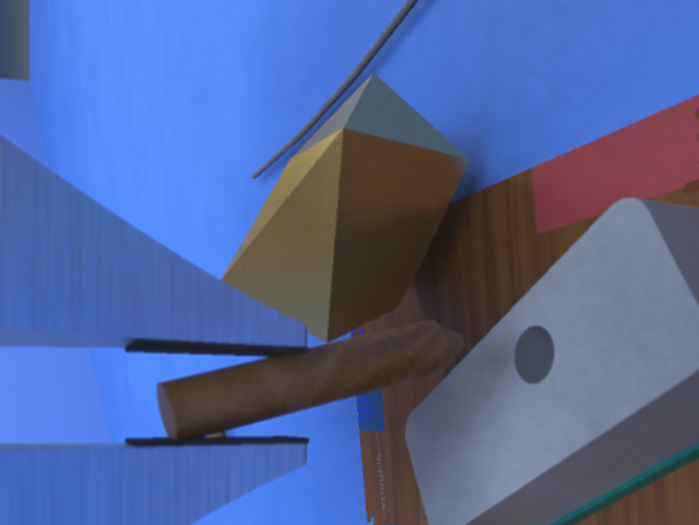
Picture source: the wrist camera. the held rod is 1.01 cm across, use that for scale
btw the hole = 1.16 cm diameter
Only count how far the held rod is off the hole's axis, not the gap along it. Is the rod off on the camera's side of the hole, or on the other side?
the camera's side

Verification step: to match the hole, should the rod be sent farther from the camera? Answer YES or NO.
YES

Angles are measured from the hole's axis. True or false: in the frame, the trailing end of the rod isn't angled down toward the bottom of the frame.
False

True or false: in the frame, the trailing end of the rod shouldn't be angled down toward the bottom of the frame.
True

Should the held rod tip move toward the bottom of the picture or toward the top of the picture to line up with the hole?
Down

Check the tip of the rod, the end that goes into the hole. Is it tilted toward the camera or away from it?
Away from it

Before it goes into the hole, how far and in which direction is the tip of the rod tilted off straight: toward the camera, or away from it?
1.9° away from the camera

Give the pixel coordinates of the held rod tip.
[459, 340]

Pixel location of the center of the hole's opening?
[533, 354]

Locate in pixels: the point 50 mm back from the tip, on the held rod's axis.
[205, 404]

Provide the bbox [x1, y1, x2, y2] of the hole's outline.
[514, 325, 554, 383]

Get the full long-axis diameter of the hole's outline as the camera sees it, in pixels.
59 px

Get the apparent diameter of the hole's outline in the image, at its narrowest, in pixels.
40 px

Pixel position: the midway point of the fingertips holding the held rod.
[297, 396]

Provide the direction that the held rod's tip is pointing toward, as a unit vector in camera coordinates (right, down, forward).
[0.90, -0.25, 0.35]

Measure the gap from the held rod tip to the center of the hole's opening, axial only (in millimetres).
19.5 mm

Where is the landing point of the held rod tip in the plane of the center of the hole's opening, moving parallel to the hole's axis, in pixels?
[543, 344]

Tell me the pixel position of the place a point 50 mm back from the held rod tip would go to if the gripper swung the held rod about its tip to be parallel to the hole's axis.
[196, 328]

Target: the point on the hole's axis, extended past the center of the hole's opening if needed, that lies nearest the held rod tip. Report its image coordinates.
[450, 351]
